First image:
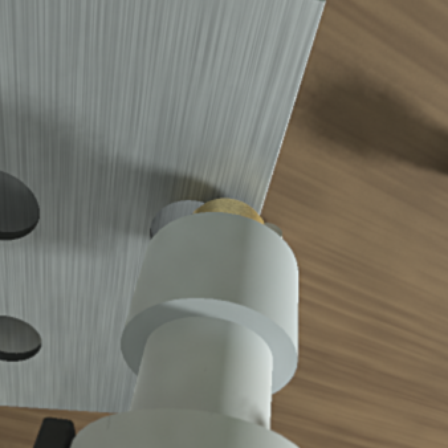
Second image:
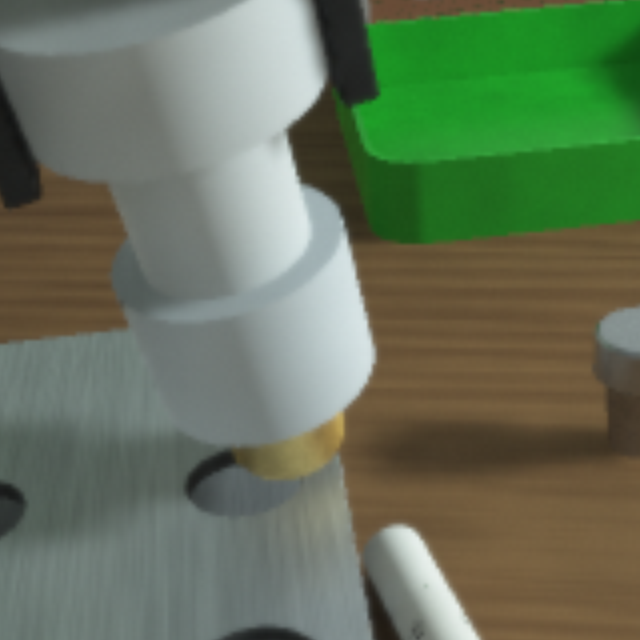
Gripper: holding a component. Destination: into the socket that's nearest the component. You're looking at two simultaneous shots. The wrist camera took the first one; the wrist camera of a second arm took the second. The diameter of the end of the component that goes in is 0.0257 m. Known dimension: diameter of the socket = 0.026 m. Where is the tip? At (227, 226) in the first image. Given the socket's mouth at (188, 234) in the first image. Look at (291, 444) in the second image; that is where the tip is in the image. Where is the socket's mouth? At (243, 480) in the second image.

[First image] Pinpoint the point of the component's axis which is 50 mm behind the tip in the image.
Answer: (209, 349)

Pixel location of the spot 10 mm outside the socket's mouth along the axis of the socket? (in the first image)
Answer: (189, 252)

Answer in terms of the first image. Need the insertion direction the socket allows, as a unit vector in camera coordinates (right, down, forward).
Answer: [-0.09, -0.68, 0.73]

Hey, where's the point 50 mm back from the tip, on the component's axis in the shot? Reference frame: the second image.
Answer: (230, 259)

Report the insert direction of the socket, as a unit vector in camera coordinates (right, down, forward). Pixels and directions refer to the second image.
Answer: [0.05, 0.78, 0.62]

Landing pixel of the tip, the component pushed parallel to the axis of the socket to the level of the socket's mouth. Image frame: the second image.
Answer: (292, 455)

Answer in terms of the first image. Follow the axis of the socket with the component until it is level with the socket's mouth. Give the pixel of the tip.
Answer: (226, 221)

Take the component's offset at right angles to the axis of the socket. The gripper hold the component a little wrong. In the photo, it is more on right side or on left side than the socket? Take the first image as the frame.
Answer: Right side

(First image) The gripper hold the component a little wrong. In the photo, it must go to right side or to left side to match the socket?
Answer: Left side

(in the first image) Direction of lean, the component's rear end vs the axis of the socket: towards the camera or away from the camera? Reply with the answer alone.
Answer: away

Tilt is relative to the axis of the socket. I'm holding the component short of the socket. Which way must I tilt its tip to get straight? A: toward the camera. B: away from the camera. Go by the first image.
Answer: B

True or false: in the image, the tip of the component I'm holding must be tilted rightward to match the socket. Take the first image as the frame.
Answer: False

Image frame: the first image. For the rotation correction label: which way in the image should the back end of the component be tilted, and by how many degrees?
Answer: Right, 10°

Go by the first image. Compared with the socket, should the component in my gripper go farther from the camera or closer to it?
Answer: It should go farther from the camera.

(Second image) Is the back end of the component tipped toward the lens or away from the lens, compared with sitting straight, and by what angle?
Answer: Toward the lens, 7°

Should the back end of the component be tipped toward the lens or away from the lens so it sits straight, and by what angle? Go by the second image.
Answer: Away from the lens, 7°
